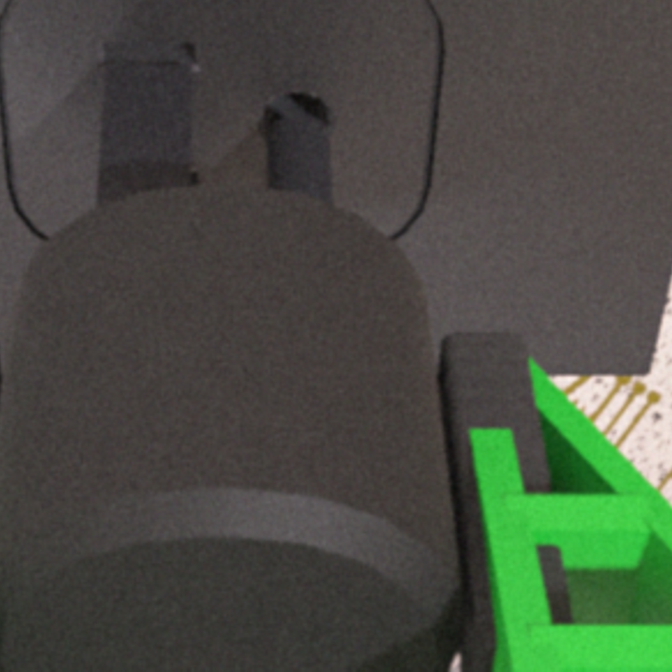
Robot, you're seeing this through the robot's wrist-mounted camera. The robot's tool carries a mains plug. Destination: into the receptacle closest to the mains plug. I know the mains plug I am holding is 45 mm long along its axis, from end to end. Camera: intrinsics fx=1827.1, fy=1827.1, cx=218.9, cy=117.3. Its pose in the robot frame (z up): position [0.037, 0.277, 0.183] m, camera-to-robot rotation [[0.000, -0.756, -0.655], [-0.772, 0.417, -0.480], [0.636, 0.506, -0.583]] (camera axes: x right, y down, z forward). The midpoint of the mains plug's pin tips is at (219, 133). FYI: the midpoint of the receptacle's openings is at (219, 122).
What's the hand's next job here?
It's lined up and straight, so slide it straight in.
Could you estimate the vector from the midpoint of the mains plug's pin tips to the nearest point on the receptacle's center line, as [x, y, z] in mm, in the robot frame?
[0.2, 0.0, 0.0]
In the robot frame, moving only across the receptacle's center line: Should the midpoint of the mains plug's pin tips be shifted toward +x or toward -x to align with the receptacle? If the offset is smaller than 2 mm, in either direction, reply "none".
none
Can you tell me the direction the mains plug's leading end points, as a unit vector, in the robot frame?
[0.00, -0.64, -0.77]
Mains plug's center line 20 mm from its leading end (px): (219, 330)
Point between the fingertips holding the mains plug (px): (219, 375)
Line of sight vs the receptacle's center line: 41°
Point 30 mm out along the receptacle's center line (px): (218, 432)
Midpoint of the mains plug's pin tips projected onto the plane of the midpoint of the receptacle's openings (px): (219, 123)
